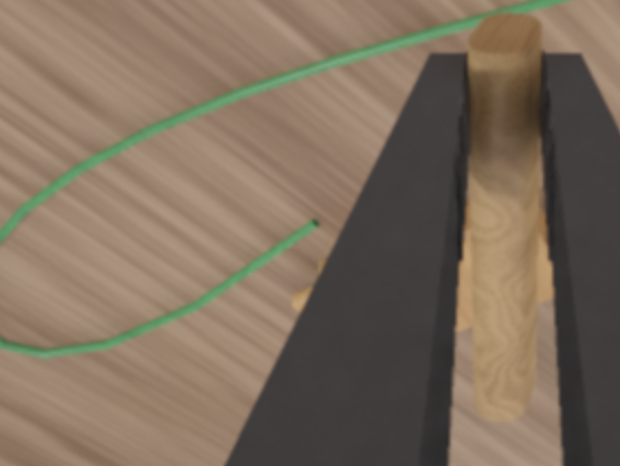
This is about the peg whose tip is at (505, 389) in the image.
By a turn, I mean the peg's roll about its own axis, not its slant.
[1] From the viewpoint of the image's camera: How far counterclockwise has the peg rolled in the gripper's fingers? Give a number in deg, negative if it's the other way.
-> -15
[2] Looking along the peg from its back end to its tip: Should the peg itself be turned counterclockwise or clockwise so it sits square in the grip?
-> counterclockwise
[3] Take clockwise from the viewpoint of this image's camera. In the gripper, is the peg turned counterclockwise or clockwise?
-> clockwise
